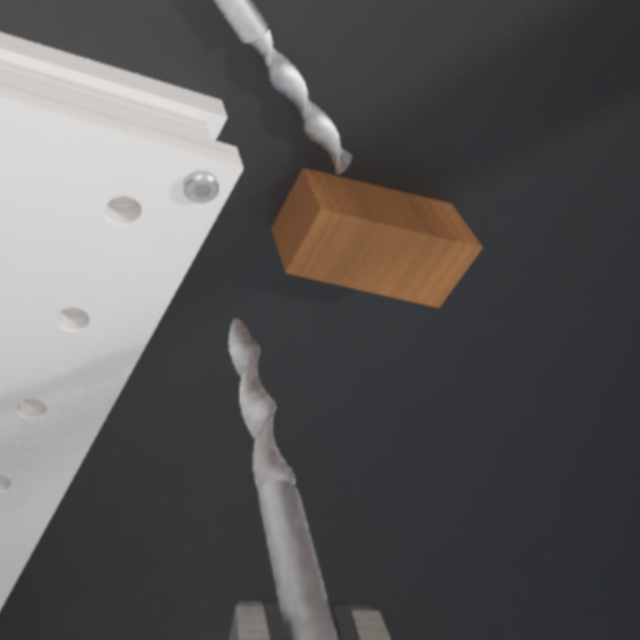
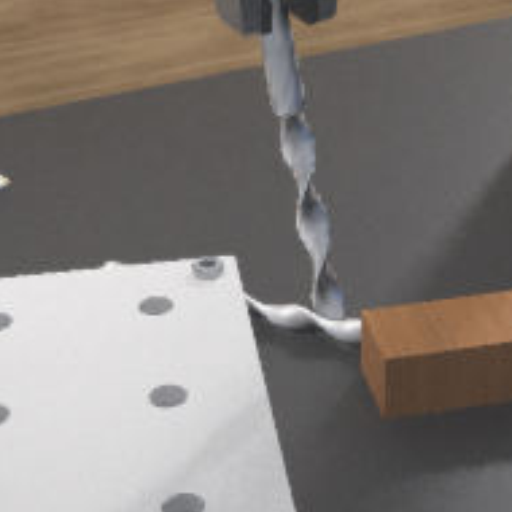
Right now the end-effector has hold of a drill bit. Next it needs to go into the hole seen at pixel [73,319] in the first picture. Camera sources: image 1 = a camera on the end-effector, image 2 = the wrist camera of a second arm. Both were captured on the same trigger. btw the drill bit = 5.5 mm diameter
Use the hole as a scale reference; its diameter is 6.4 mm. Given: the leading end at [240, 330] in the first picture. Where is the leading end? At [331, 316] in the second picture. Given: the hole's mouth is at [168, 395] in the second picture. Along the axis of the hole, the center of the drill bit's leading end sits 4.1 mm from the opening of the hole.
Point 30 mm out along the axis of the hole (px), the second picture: [152, 233]
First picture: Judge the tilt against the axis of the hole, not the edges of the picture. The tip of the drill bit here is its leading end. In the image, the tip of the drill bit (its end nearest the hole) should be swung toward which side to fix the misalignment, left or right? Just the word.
left
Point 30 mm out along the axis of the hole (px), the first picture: [66, 472]
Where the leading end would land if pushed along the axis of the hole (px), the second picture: [331, 336]
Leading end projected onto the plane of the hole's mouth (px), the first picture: [236, 313]
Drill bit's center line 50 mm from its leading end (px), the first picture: [302, 596]
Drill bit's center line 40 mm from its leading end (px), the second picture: [285, 87]
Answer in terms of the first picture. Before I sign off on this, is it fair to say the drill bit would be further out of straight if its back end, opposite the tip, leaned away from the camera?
No
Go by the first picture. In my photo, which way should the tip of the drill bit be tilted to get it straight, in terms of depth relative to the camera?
Toward the camera
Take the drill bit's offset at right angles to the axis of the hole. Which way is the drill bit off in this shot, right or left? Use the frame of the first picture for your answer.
It's off to the right.
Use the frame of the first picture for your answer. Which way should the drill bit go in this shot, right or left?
It should go left.
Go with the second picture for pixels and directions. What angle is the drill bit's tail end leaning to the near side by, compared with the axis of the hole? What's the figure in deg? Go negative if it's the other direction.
-11
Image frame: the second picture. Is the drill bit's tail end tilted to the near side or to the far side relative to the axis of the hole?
Far side
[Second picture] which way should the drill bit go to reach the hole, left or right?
left
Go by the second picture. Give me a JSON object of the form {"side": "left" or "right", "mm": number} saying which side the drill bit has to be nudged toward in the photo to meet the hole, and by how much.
{"side": "left", "mm": 27.9}
